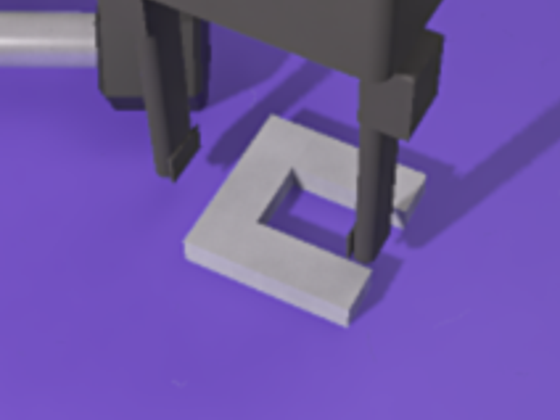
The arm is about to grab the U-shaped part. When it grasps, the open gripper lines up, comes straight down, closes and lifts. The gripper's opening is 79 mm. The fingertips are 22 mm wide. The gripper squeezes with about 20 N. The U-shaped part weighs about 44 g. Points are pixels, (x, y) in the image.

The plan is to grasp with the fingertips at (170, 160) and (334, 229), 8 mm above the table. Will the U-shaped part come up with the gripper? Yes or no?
Yes
